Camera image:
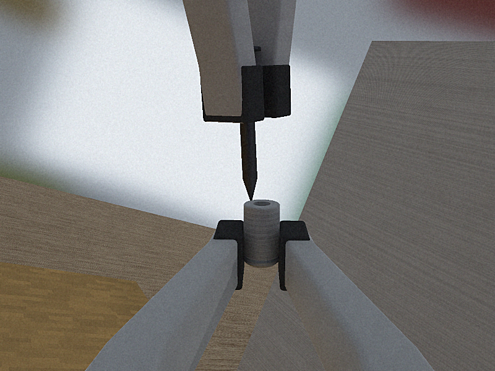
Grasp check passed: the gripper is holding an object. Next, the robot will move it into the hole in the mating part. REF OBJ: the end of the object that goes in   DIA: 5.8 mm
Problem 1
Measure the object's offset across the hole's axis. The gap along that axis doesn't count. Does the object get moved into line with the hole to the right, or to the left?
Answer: right

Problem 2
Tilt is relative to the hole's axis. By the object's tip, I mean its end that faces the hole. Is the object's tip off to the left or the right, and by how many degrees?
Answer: The right, 3°

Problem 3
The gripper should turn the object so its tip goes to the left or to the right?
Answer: So the tip goes to the left.
